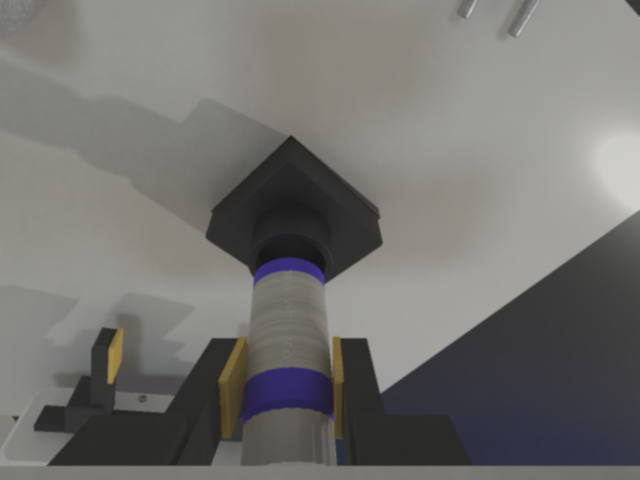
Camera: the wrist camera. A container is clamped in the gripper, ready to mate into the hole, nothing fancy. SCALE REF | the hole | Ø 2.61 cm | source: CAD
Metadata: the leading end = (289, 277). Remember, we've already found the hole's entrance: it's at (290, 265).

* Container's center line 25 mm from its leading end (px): (288, 338)
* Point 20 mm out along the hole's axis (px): (288, 307)
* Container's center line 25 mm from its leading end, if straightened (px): (285, 335)
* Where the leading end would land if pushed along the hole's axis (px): (289, 266)
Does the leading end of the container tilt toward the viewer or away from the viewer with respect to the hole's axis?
Toward
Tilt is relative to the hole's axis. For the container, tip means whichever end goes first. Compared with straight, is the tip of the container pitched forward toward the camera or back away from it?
The tip is pitched forward toward the camera.
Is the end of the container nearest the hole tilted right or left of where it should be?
left
